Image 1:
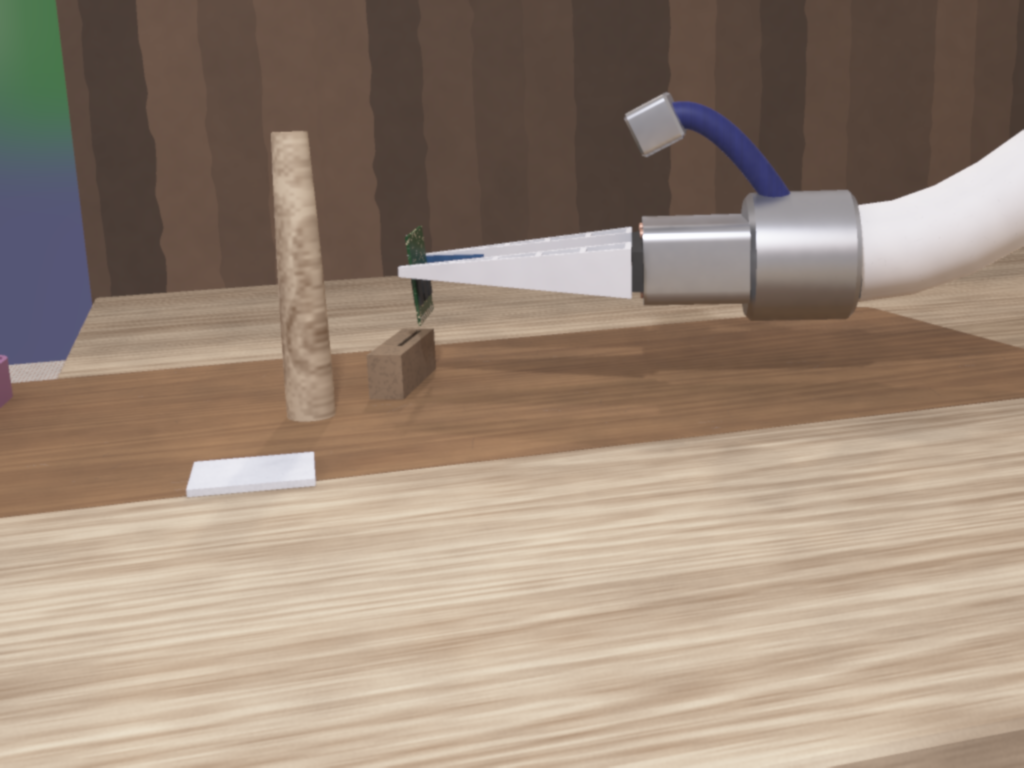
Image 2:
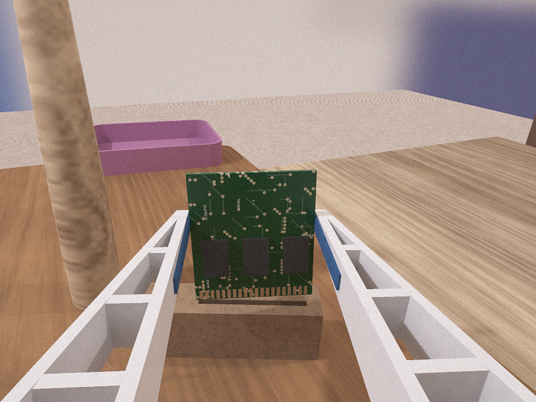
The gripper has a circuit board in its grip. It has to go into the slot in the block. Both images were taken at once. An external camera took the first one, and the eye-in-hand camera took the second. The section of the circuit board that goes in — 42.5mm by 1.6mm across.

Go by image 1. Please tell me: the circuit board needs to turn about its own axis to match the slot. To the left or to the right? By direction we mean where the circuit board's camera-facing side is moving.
Left
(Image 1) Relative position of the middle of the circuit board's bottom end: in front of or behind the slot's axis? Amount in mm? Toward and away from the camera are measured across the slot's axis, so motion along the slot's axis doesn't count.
1.8 mm in front
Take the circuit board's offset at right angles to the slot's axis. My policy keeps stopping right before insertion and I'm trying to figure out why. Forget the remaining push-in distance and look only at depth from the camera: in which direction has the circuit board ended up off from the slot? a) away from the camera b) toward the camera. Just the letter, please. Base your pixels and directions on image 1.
b
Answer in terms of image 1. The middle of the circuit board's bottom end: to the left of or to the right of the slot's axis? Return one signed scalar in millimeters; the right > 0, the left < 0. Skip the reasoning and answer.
9.7
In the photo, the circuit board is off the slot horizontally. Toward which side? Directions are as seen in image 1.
The right side
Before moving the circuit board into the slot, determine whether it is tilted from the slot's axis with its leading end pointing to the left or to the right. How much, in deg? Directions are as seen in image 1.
5° right
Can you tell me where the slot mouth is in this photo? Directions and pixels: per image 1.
[409, 337]
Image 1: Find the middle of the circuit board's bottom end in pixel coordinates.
[426, 317]
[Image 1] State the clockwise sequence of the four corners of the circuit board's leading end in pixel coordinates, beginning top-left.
[431, 309], [433, 309], [421, 325], [418, 326]
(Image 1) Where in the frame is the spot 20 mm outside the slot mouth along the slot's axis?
[407, 301]
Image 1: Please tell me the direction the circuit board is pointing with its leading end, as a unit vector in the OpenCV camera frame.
[0.13, 0.96, 0.25]
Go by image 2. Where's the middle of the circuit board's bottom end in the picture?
[254, 296]
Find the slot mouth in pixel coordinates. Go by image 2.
[252, 302]
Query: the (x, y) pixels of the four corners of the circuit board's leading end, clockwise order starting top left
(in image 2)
[197, 297], [310, 292], [311, 294], [196, 300]
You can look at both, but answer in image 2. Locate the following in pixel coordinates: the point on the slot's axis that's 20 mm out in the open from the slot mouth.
[253, 260]
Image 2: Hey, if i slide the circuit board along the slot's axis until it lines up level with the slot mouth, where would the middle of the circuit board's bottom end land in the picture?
[254, 319]
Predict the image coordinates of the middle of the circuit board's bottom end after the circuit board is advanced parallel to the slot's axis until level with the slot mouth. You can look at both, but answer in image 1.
[427, 337]
